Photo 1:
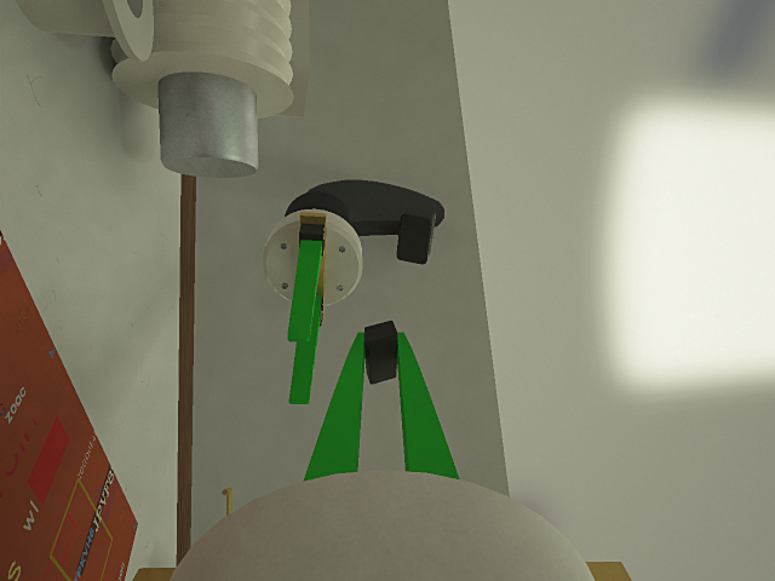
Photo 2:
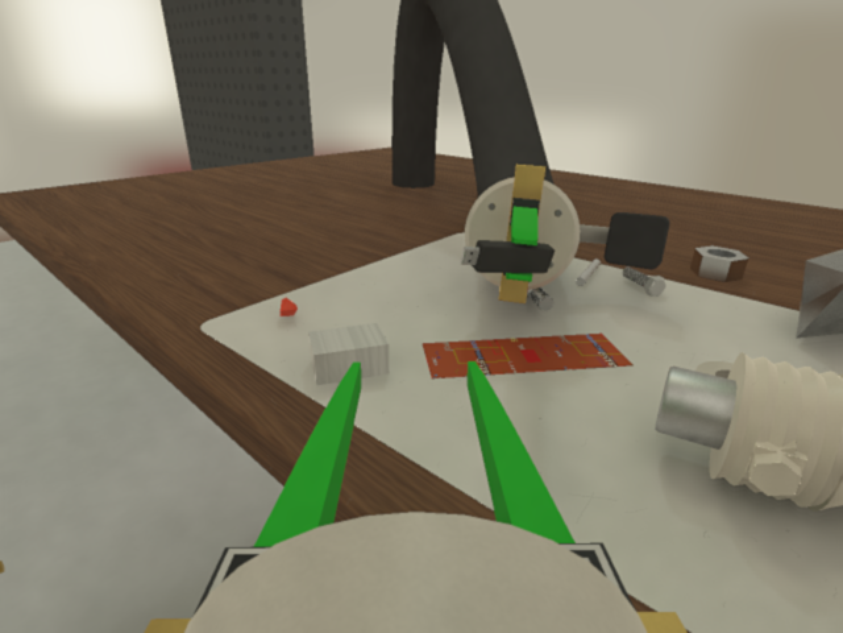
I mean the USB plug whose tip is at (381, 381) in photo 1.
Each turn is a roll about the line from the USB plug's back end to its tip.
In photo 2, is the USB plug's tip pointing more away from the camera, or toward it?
toward
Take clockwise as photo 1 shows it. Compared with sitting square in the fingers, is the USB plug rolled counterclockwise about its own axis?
yes
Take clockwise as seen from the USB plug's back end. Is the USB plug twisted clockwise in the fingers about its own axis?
no
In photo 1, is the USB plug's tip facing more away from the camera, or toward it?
away
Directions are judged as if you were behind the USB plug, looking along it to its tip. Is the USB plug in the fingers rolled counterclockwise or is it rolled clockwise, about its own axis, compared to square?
counterclockwise
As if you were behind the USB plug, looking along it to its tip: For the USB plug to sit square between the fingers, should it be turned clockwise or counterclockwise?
clockwise
